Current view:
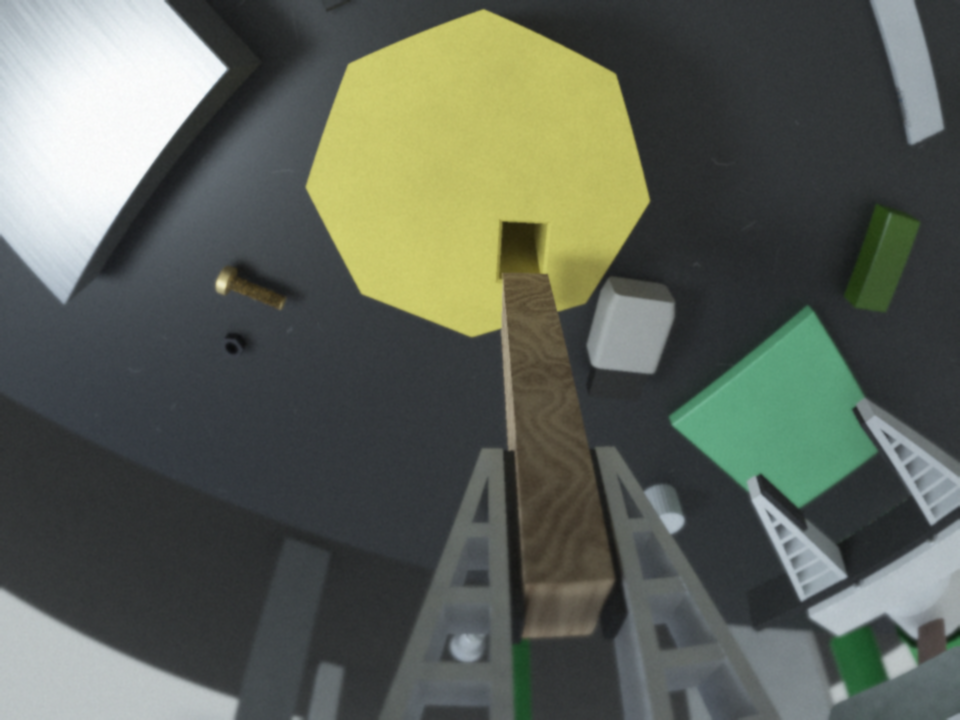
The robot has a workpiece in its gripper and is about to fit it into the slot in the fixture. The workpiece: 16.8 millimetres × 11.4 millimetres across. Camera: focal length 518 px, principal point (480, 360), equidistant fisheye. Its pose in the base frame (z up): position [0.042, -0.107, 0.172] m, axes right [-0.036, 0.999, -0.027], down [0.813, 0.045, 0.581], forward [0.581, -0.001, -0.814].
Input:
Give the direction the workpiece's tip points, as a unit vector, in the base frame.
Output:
[-0.01, -0.03, -1.00]
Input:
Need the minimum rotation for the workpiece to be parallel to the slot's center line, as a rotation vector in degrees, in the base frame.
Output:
[2, -1, 0]
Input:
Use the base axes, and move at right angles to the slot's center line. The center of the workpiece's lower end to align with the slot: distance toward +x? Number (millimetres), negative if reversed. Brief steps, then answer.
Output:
Move to the right ≈ 1.1 mm, along [-0.17, 0.99, 0.00]
Move away from the viewer ≈ -8.1 mm, along [0.99, 0.17, 0.00]
x: 1.1 × -0.17 + -8.1 × 0.99 = -8.2 mm
=> -8.2
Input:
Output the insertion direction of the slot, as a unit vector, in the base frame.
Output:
[0.00, 0.00, -1.00]
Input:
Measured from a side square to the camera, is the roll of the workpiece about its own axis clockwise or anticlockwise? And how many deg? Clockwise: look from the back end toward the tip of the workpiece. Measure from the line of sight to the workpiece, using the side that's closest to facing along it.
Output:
10 degrees clockwise
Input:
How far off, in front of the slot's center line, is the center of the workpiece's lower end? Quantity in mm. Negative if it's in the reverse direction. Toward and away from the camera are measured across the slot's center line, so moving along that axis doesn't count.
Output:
-8.1
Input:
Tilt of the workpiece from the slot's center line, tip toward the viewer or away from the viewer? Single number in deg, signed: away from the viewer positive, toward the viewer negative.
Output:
-1
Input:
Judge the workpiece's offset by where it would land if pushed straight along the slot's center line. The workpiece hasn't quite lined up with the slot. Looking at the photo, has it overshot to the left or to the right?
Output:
It has overshot to the left.
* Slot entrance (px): (522, 253)
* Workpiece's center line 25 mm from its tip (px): (531, 357)
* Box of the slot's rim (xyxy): [498, 222, 548, 282]
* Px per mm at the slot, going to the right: 3.7
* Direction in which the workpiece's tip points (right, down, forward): [0.00, -0.59, 0.81]
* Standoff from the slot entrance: 12.2 mm
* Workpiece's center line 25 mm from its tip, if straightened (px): (528, 356)
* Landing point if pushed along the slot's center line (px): (521, 279)
